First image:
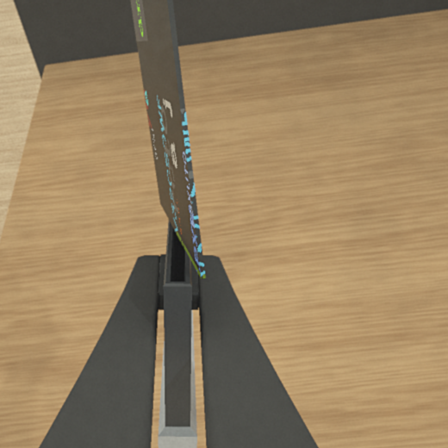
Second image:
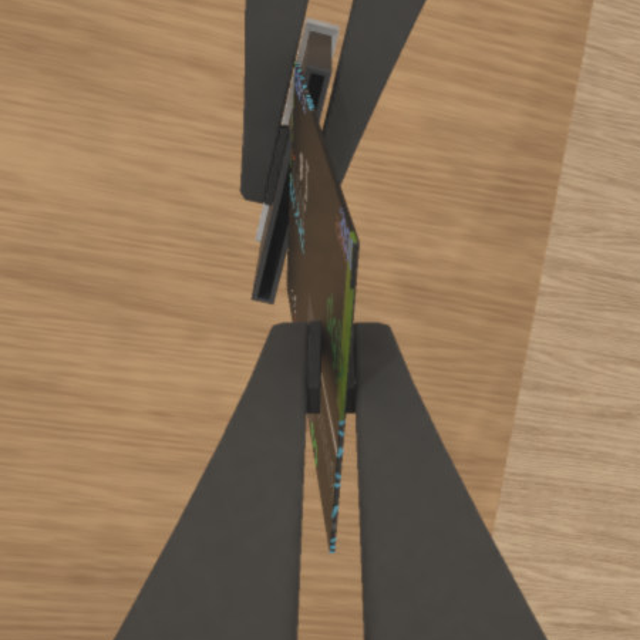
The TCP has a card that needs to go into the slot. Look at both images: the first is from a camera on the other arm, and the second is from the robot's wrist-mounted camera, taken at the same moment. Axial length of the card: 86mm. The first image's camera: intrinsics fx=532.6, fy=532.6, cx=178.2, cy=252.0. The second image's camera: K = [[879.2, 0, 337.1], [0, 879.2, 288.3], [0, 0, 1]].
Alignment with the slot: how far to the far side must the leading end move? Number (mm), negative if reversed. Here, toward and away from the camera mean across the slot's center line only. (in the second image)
3.4

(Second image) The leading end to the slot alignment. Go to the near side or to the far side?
far side

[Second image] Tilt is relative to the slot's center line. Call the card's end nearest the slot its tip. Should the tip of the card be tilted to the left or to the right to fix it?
The tip should be tilted to the right.

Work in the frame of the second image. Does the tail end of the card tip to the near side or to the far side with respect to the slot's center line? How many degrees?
far side, 1°

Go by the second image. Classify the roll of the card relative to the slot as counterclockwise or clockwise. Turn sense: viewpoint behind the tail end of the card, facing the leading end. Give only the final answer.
counterclockwise

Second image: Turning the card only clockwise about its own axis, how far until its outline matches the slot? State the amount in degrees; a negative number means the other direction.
11

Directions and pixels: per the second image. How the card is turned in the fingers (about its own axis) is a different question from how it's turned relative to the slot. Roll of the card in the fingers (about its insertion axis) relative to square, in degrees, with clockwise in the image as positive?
3°

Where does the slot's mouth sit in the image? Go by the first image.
(178, 232)

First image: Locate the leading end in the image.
(178, 234)

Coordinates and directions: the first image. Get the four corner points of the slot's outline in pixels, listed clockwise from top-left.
(174, 199), (184, 199), (185, 281), (169, 281)

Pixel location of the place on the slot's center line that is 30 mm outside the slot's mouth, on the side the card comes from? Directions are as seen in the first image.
(178, 109)

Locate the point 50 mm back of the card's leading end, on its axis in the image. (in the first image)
(148, 10)

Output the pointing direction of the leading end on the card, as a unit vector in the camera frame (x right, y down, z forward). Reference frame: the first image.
[0.13, 0.92, 0.38]

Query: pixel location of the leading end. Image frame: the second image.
(292, 181)

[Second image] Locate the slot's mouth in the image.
(288, 193)

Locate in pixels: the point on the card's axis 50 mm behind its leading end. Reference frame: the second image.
(315, 290)

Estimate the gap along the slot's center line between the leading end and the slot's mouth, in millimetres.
0.8 mm

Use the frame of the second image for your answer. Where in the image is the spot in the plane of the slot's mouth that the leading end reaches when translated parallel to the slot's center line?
(292, 180)

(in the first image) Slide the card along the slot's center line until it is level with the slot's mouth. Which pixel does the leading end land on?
(178, 237)
